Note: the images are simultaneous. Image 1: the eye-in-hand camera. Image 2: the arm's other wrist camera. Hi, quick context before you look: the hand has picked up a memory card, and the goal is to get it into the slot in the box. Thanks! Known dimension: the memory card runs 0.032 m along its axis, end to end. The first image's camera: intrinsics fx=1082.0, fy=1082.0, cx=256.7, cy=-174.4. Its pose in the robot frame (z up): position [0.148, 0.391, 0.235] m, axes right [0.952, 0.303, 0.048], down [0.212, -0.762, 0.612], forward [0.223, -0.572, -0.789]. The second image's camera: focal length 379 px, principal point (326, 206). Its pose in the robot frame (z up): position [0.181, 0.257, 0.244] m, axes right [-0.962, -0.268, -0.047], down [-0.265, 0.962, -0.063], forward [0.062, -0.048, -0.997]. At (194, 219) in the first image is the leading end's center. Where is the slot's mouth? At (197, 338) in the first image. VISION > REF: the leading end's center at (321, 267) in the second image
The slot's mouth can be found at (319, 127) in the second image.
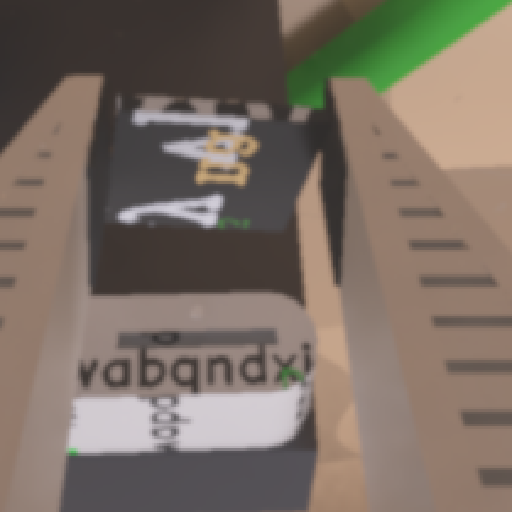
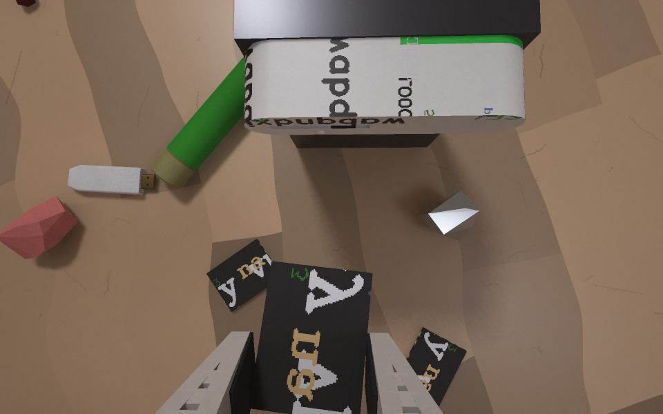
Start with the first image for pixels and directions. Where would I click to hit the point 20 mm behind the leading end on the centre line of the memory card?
(212, 155)
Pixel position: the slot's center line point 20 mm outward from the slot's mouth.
(198, 268)
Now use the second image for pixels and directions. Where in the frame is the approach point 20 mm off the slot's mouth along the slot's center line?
(319, 208)
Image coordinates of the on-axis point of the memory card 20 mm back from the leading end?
(311, 356)
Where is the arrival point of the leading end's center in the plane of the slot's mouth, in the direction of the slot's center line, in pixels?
(322, 125)
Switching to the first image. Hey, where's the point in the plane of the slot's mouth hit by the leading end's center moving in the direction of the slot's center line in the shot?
(192, 347)
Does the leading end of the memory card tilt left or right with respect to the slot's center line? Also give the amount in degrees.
6° left
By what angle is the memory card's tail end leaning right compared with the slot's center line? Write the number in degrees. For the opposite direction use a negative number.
6
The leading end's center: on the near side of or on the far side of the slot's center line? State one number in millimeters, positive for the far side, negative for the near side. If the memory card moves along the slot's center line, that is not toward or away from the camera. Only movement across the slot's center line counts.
-1.4
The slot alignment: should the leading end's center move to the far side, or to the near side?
far side
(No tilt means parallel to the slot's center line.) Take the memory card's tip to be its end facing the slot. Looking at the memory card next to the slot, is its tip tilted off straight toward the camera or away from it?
Its tip is tilted off away from the camera.
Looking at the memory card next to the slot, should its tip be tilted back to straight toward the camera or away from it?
Its tip should be tilted back toward the camera.
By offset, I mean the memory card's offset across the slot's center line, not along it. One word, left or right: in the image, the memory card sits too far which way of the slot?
left
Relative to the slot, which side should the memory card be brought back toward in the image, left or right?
Right
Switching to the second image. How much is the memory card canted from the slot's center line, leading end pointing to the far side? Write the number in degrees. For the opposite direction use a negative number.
11
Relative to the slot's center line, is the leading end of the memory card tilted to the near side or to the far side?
far side
